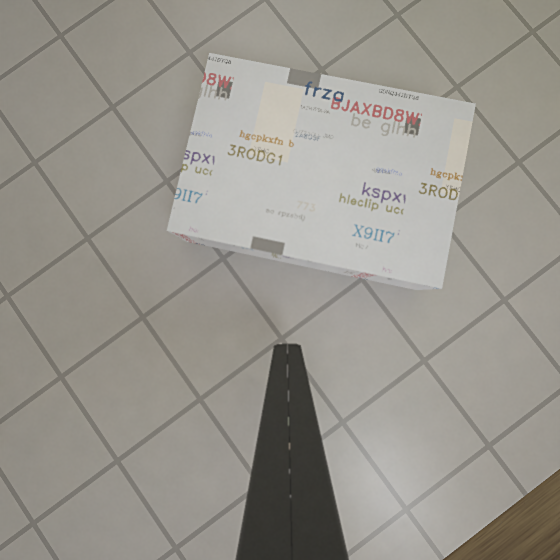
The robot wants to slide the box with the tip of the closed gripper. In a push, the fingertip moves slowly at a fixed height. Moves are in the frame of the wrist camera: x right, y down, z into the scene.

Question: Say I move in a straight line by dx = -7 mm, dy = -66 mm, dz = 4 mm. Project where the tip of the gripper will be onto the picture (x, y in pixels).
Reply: [269, 183]

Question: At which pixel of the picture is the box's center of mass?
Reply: [318, 178]

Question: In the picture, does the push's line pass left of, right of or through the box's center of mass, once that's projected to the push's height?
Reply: Left of it

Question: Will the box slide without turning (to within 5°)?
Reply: No.

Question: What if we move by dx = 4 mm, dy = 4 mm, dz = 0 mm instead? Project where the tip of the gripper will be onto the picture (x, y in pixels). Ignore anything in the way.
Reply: [299, 361]

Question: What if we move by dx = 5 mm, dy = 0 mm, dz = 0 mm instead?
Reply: [300, 351]
